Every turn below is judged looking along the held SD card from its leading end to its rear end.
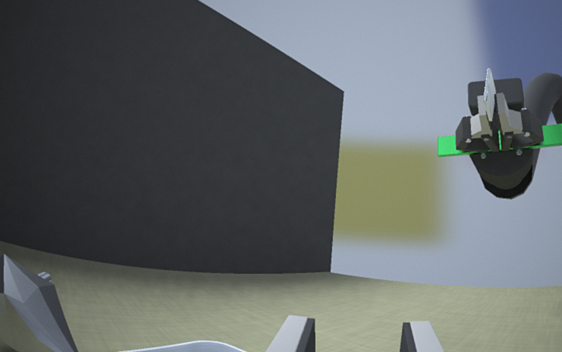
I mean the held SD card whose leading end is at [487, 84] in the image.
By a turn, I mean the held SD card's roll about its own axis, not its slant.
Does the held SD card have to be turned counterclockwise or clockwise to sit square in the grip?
counterclockwise
